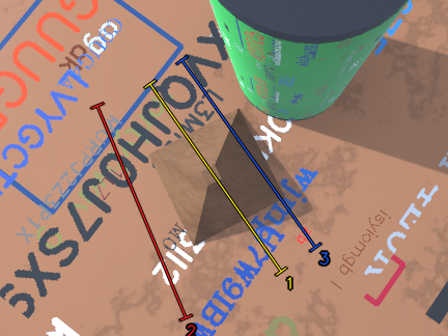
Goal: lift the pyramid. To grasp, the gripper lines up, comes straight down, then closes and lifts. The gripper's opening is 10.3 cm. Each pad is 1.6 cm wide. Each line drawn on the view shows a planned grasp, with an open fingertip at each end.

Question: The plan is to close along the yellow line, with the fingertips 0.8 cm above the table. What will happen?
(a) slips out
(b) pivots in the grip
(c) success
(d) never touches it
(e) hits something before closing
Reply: a
